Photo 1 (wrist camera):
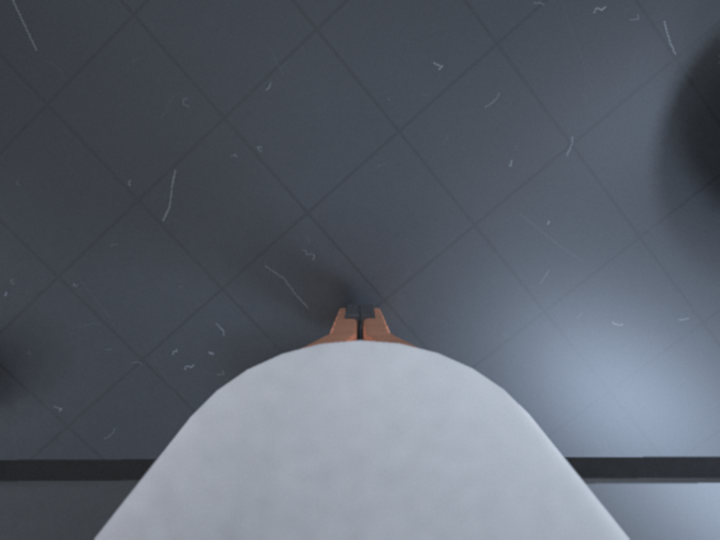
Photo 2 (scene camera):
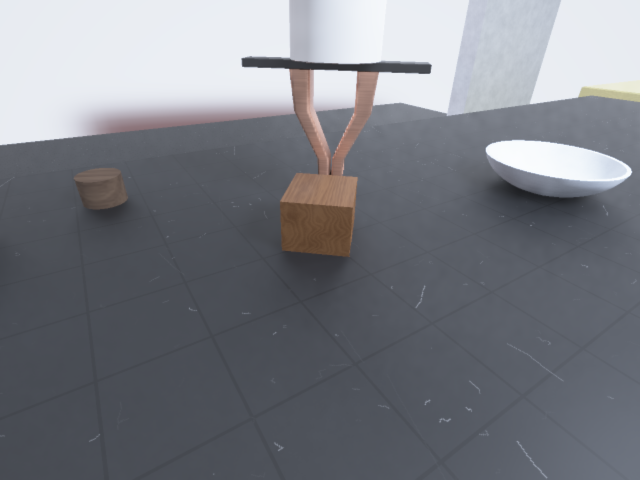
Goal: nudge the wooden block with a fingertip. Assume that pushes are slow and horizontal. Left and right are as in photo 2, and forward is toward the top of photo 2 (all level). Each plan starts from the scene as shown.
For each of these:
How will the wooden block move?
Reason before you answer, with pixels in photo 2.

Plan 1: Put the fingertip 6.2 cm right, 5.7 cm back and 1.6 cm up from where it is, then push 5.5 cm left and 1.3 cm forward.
Center of mass: [321, 212]
Path: [422, 201] to [342, 192]
Looking along the push, its line passes 1.5 cm right of the center of mass.
Pushing on the right turns it counterclockwise.
Answer: It slides, and turns counterclockwise by about 15° (seen from above).

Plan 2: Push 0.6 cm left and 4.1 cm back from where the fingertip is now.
Center of mass: [321, 212]
Path: [330, 190] to [323, 211]
The line of the push goes through the center of mass.
That leaves almost no lever to turn it.
Answer: It slides along with almost no turn.

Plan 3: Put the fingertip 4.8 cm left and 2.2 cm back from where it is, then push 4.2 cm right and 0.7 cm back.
Center of mass: [321, 212]
Path: [270, 199] to [323, 204]
Looking along the push, its line passes 2.6 cm left of the center of mass.
Pushing on the left turns it clockwise.
Answer: It slides, and turns clockwise by about 40° (seen from above).

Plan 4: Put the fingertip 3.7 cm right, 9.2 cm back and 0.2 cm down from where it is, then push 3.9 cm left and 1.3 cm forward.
Center of mass: [321, 212]
Path: [391, 251] to [330, 240]
Looking along the push, its line passes 2.0 cm left of the center of mass.
Pushing on the left turns it clockwise.
Answer: It slides, and turns clockwise by about 30° (seen from above).

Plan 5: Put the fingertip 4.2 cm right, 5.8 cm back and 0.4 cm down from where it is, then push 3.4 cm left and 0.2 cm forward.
Center of mass: [321, 212]
Path: [390, 228] to [342, 226]
Looking along the push, its line passes 0.1 cm left of the center of mass.
That leaves almost no lever to turn it.
Answer: It slides along with almost no turn.

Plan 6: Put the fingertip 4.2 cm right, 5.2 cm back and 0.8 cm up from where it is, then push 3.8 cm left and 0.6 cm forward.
Center of mass: [321, 212]
Path: [391, 209] to [337, 205]
Looking along the push, its line passes 1.0 cm right of the center of mass.
Pushing on the right turns it counterclockwise.
Answer: It slides, and turns counterclockwise by about 5° (seen from above).
